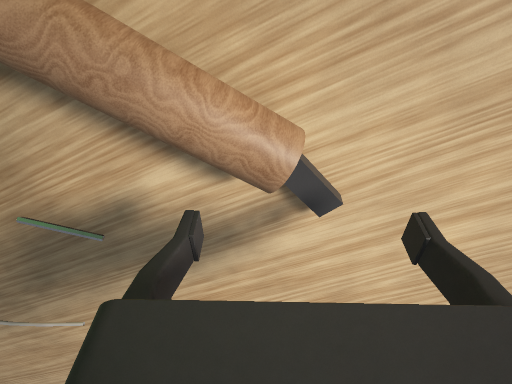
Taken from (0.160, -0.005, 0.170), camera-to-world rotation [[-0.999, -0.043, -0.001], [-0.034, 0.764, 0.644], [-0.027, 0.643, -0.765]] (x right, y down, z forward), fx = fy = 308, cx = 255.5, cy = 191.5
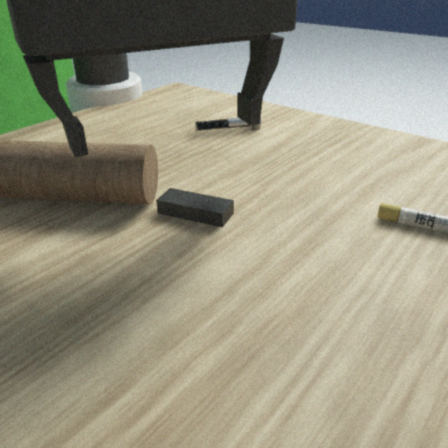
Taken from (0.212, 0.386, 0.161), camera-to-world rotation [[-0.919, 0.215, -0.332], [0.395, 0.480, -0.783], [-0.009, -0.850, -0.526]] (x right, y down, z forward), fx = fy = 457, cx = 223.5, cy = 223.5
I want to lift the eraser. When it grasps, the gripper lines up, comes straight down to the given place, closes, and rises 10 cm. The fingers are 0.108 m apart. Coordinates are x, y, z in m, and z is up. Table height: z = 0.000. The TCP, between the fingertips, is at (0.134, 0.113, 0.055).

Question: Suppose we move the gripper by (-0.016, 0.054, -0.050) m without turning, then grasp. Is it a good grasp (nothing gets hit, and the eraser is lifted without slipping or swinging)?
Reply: No

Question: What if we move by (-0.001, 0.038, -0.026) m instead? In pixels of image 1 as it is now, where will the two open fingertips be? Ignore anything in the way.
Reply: (213, 235) and (373, 237)

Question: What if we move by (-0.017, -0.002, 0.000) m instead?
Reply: (233, 221) and (439, 224)
